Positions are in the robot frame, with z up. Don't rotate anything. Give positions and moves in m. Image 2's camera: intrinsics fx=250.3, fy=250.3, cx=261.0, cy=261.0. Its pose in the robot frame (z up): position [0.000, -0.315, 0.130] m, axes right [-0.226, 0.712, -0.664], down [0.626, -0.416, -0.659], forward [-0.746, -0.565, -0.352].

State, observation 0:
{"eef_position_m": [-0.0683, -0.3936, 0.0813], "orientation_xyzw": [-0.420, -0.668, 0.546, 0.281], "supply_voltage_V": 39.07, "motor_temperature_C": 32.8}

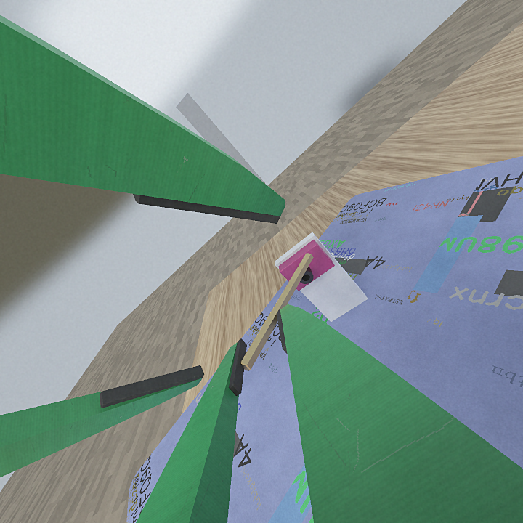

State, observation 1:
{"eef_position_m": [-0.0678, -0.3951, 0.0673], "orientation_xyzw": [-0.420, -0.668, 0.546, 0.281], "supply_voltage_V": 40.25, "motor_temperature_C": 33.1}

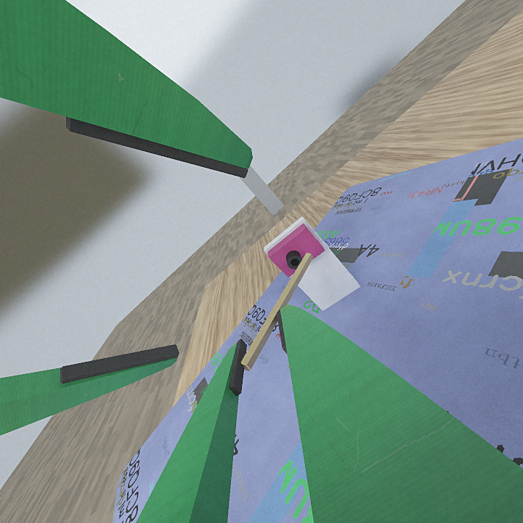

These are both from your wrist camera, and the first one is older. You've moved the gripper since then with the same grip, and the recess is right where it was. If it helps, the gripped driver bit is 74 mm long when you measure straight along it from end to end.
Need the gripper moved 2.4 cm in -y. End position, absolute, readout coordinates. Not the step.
[-0.0678, -0.4191, 0.0673]
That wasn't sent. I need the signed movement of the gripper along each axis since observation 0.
[0.0005, -0.0015, -0.0140]
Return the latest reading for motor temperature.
33.1 C
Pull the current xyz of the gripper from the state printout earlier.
[-0.0678, -0.3951, 0.0673]
